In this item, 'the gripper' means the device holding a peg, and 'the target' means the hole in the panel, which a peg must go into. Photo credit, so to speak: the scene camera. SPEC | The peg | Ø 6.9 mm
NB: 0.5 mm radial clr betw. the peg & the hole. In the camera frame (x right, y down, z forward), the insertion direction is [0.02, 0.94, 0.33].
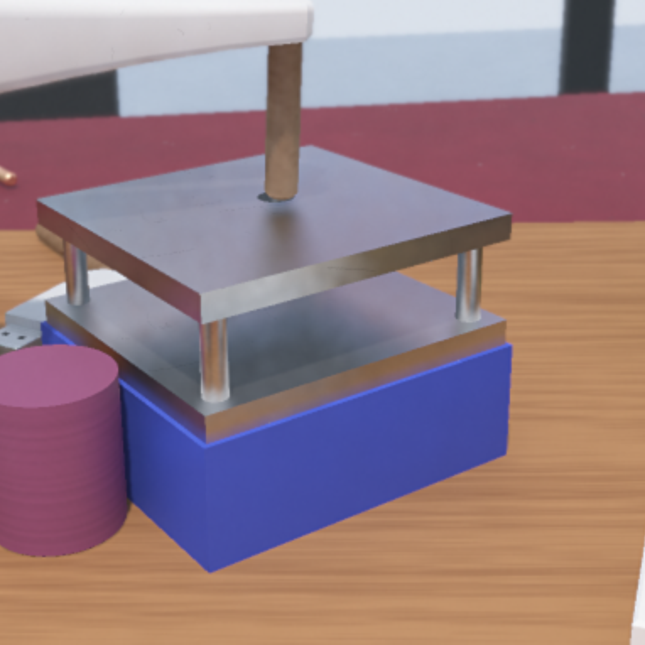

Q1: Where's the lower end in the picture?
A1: (281, 194)
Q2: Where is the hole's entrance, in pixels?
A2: (275, 196)
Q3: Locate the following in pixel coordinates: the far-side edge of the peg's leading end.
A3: (281, 189)
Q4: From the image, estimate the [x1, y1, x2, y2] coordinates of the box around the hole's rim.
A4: [257, 191, 294, 202]
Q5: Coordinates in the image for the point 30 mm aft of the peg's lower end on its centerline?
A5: (285, 55)
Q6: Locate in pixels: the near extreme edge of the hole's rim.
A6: (275, 202)
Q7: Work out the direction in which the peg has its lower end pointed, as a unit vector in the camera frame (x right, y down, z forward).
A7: [-0.01, 0.88, 0.48]
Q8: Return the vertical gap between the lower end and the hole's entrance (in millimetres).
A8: 1 mm
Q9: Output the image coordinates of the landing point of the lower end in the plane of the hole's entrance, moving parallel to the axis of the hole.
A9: (281, 201)
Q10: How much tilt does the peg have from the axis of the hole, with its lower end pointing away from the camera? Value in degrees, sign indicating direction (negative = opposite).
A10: 9
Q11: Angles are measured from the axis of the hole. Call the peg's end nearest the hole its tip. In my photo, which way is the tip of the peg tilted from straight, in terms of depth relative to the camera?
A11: Away from the camera
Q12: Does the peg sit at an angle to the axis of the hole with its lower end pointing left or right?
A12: Left
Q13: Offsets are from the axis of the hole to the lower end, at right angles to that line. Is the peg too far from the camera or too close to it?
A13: Too close to the camera, by 3 mm.
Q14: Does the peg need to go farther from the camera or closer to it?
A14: Farther from the camera, by 3 mm.
